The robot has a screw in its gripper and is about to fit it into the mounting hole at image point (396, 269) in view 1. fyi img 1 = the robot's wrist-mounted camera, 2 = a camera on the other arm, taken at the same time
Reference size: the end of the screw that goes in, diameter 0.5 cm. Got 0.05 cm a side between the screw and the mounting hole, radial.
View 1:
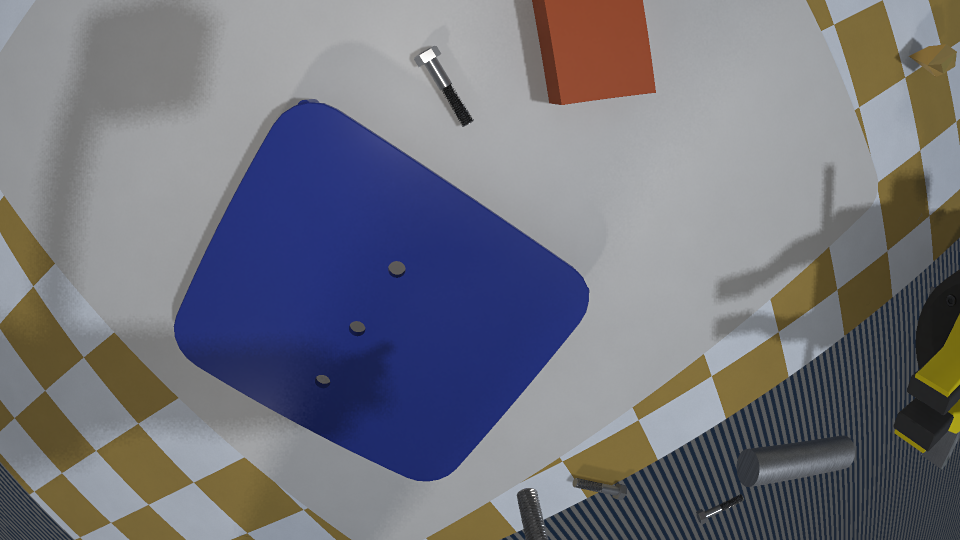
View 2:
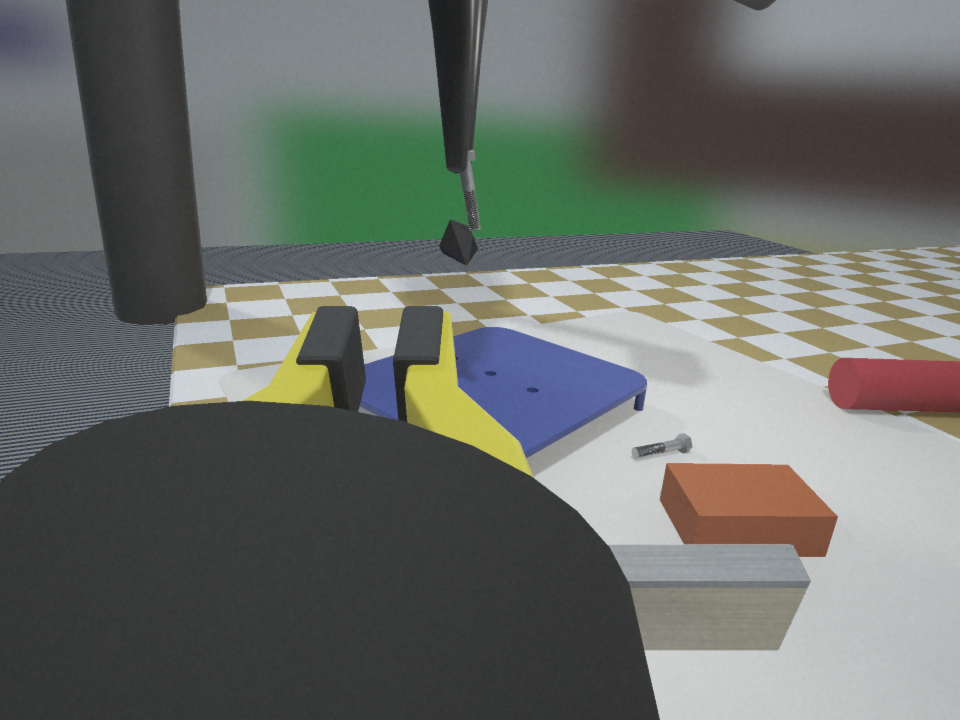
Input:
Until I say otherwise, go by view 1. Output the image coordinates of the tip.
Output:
(526, 493)
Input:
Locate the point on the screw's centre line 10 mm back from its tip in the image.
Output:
(534, 528)
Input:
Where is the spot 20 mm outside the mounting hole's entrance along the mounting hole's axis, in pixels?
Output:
(394, 291)
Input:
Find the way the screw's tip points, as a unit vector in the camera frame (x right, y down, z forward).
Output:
[-0.12, -0.52, 0.85]
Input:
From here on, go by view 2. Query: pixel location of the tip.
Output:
(474, 229)
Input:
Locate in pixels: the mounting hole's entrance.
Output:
(532, 390)
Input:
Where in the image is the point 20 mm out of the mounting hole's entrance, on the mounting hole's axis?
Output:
(535, 351)
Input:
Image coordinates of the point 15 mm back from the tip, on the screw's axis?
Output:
(468, 190)
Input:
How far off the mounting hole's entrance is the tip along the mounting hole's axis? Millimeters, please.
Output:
80.1 mm
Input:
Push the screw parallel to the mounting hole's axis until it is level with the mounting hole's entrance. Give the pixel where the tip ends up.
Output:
(466, 412)
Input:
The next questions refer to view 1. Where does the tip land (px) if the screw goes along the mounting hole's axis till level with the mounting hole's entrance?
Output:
(485, 338)
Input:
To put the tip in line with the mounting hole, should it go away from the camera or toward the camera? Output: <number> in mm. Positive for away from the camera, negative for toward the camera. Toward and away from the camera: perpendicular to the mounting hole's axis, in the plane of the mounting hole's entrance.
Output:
-30.0
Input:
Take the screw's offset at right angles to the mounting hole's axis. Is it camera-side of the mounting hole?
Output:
No.
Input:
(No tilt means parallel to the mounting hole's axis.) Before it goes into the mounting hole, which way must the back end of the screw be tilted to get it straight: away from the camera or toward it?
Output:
The back end must be tilted 11° toward the camera.
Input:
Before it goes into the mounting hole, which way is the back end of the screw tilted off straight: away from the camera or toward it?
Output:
The back end is tilted 11° away from the camera.
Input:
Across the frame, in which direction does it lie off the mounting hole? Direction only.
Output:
right
